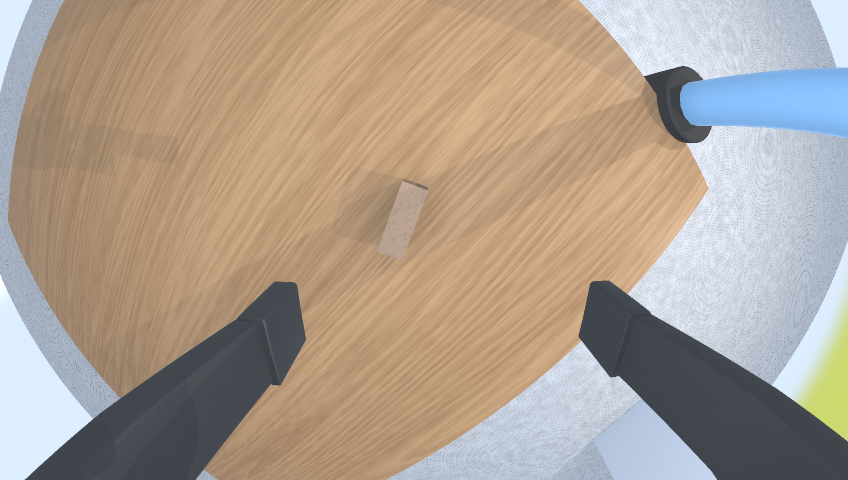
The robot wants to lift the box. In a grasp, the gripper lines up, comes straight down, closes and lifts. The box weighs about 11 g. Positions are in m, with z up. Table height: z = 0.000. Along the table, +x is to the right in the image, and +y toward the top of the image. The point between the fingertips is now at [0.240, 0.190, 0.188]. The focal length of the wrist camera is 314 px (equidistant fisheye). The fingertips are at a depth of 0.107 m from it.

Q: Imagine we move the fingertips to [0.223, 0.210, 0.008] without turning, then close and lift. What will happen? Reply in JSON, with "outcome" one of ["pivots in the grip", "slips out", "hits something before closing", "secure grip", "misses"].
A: {"outcome": "secure grip"}

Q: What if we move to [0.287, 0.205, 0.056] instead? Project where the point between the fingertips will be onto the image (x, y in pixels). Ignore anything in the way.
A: [496, 209]

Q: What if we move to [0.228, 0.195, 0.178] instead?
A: [415, 292]
